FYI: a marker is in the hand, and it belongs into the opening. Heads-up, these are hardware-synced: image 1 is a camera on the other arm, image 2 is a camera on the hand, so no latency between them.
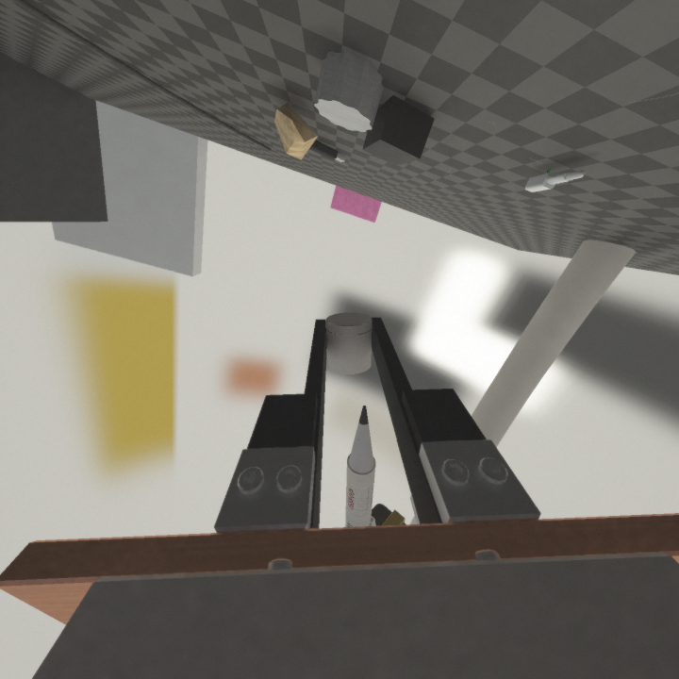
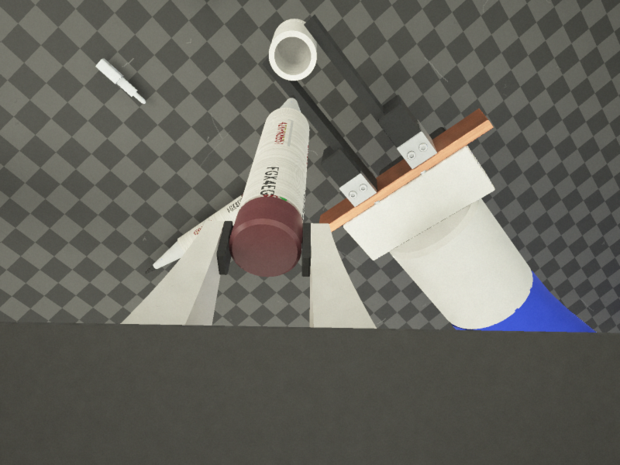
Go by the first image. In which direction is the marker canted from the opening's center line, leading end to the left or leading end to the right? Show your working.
Leading end at [364, 406]
50 mm back along its center line: [361, 467]
If it were straight, that would be at [363, 470]
The difference has a component of 2.7 px to the left
At about 1.53 px/mm, that's 2.7 / 1.53 = 1.8 mm
Its tail end leans asin(1.8 / 50) = 2° that way, so its leading end points to the right
=> right
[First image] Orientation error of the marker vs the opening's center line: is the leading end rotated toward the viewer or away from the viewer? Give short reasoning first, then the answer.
Leading end at [364, 406]
50 mm back along its center line: [361, 467]
If it were straight, that would be at [363, 470]
The difference has a component of 2.9 px away from the viewer
At about 1.32 px/mm, that's 2.9 / 1.32 = 2.2 mm
Its tail end leans asin(2.2 / 50) = 3° that way, so its leading end points toward the viewer
=> toward
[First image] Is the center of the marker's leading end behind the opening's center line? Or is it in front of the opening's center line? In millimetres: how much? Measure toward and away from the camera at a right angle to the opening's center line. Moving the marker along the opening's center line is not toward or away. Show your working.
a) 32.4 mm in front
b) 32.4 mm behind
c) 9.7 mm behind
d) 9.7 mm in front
The first image: leading end at [364, 406], opening at [349, 363]
The second image: leading end at [292, 96], opening at [292, 56]
Let g be the gap along the axis, d the offset away from the first image's camera, and s the offset to the right in the first image
s ≈ 8.7 mm
In the first image it looks 24.5 mm out along the axis: 0.89 g - 0.45 d + 0.02 s = 24.5
In the second image it looks 3.4 mm across the axis (right is positive): -0.84 d - 0.55 s = 3.4
Solving: g = 22.4 mm, d = -9.7 mm
=> d
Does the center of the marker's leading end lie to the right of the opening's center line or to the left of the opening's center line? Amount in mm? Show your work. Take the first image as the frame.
Leading end at [364, 406], opening at [349, 363]
Gap along the axis ≈ 22.4 mm
Pushed straight in, it lands at [364, 372]
Its miss has a component of 15.5 px to the right
Scale that way ≈ 1.78 px/mm
Offset = 15.5 / 1.78 = 8.7 mm
=> 8.7 mm right
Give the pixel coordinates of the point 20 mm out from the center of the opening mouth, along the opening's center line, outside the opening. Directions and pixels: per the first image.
[349, 392]
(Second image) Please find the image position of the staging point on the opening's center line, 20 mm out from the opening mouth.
[290, 68]
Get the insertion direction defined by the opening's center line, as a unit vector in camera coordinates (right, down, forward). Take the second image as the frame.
[0.01, -0.62, 0.79]
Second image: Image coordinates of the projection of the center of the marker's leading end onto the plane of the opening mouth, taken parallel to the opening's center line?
[294, 81]
